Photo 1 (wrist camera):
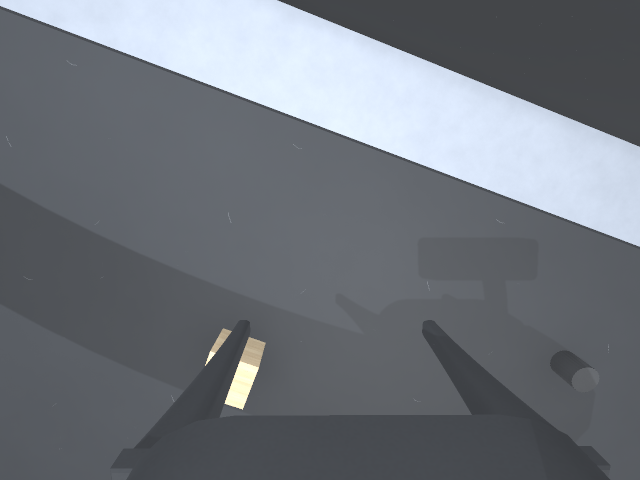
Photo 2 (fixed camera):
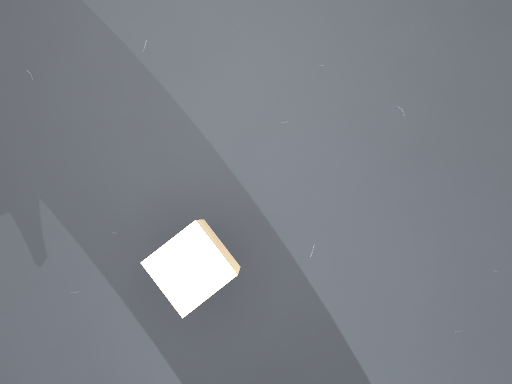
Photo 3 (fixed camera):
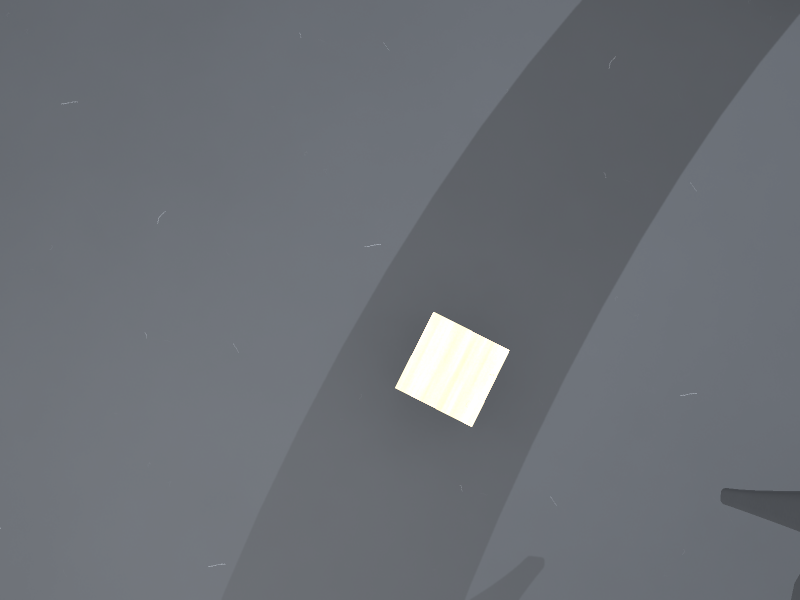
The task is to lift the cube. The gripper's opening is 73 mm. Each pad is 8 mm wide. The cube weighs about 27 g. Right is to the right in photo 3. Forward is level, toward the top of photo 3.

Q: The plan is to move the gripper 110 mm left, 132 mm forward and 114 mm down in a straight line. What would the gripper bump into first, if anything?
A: The cube
